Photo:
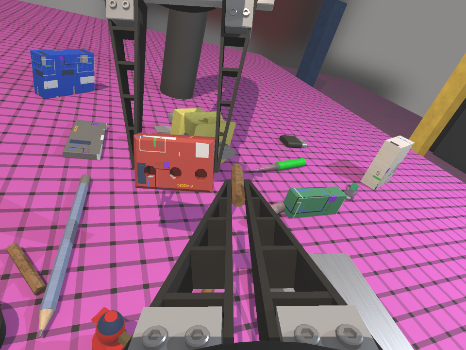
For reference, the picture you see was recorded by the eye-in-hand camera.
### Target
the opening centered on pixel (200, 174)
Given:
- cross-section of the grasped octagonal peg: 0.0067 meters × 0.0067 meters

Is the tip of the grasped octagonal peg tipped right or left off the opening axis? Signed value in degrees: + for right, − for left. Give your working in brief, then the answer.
Tip at (236, 169)
30 mm back along its center line: (237, 189)
If it were straight, that would be at (236, 182)
The difference has a component of 2.5 px right
At about 1.86 px/mm, that's 2.5 / 1.86 = 1.3 mm
Its rear end leans asin(1.3 / 30) = 2° that way, so its tip points left
Answer: -2
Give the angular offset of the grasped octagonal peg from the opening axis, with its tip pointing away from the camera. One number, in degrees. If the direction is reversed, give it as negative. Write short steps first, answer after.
If it were straight, the grasped octagonal peg would be seen about 14° from end-on
It's seen about 22° from end-on
Its rear end leans 22 - 14 = 8° away from the camera, so its tip points toward the camera
Answer: -8
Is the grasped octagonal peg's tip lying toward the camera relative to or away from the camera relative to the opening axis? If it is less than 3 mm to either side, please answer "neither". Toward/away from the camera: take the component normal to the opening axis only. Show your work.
Tip at (236, 169), opening at (200, 174)
Gap along the axis ≈ 4.4 mm
Pushed straight in, it lands at (236, 167)
Its miss has a component of 15.2 px toward the camera
Scale that way ≈ 1.47 px/mm
Offset = 15.2 / 1.47 = 10.3 mm
Answer: toward
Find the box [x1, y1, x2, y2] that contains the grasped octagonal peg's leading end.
[231, 164, 242, 173]
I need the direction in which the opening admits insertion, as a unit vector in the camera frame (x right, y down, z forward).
[0.02, -0.27, 0.96]
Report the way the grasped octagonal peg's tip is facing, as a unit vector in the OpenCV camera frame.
[0.00, -0.39, 0.92]
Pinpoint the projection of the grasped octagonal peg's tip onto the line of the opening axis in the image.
(200, 176)
